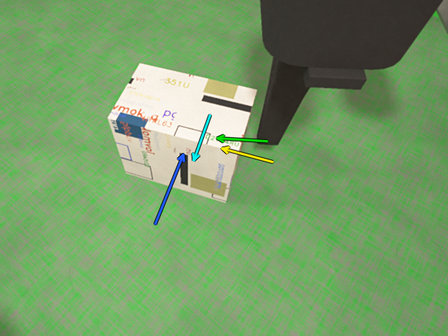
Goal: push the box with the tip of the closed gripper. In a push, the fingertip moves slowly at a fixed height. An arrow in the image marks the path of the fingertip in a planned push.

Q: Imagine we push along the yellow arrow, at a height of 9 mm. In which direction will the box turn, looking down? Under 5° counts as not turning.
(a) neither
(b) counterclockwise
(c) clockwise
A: b

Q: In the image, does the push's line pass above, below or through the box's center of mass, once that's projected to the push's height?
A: Above it

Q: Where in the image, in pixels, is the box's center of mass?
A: (184, 135)

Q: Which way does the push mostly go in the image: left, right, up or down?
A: left

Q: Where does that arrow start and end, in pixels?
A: From (272, 161) to (222, 148)
